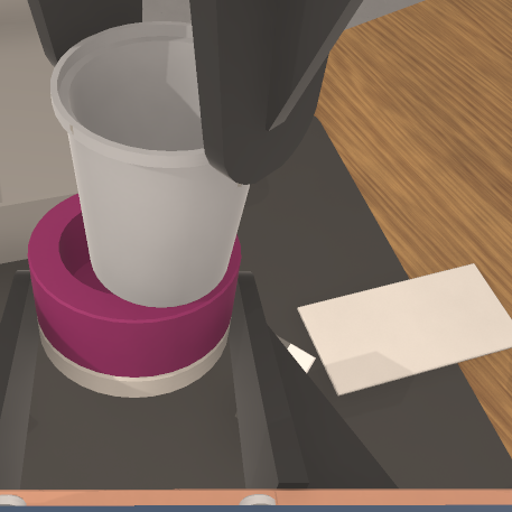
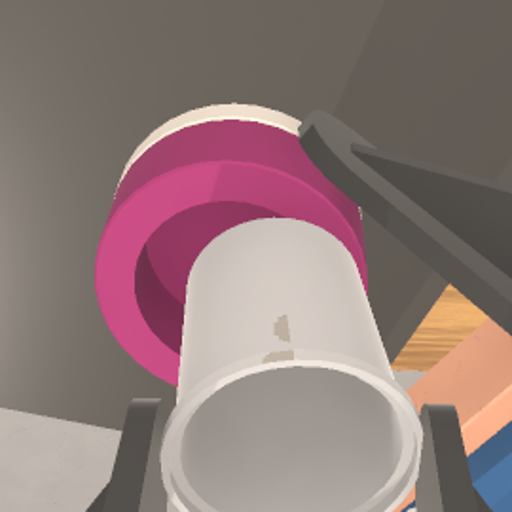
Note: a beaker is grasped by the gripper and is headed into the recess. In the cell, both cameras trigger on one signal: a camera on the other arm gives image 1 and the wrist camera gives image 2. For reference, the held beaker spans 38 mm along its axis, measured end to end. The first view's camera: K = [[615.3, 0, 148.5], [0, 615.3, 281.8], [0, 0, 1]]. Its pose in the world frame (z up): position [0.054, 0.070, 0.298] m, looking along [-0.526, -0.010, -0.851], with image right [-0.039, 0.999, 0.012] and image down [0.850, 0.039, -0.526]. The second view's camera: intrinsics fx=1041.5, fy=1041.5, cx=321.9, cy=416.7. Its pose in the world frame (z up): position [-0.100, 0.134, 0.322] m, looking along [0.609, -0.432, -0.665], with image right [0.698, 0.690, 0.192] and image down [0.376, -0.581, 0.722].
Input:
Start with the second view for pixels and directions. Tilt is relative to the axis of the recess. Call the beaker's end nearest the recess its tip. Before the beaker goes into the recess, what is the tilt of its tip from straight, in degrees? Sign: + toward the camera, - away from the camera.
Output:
+4°
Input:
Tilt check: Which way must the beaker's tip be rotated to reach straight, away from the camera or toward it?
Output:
The tip must be rotated 4° away from the camera.
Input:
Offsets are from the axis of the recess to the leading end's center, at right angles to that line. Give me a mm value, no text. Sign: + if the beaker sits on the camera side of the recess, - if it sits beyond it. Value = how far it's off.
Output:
1.3
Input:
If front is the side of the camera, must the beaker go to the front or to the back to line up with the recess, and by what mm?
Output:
To the back, 1.3 mm.
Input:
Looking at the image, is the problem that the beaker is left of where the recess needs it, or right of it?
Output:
It's right of it.
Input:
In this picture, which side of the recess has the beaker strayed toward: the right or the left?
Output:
It has strayed toward the right.
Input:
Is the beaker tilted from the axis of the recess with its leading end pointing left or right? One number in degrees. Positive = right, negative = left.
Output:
-6
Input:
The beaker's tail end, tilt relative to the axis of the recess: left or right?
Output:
right
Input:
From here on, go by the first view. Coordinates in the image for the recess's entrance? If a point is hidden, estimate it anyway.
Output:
x=134, y=243
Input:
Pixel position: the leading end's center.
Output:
x=159, y=251
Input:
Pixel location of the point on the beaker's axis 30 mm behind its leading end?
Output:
x=165, y=123
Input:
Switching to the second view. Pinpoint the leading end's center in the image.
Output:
x=274, y=292
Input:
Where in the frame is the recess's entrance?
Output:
x=231, y=290
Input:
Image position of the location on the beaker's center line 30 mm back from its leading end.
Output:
x=289, y=423
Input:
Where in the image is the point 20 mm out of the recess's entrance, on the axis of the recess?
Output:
x=223, y=362
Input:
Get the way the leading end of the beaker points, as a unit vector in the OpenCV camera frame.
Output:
[-0.10, -0.67, 0.74]
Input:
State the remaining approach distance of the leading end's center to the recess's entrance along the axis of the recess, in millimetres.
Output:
1.8 mm
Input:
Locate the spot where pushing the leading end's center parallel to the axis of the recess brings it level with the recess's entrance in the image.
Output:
x=274, y=286
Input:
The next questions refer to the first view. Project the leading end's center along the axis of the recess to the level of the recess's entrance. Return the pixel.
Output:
x=159, y=258
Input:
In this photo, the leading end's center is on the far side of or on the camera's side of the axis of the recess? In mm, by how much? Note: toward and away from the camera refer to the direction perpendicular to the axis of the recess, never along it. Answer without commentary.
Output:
camera's side, 4.6 mm
